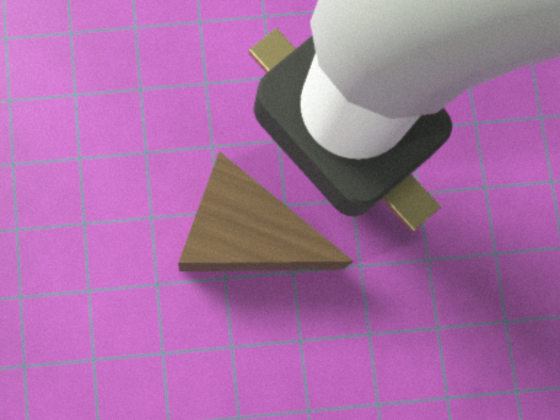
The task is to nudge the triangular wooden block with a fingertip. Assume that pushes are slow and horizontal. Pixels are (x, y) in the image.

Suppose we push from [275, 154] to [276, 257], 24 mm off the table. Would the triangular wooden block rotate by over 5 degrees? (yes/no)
yes
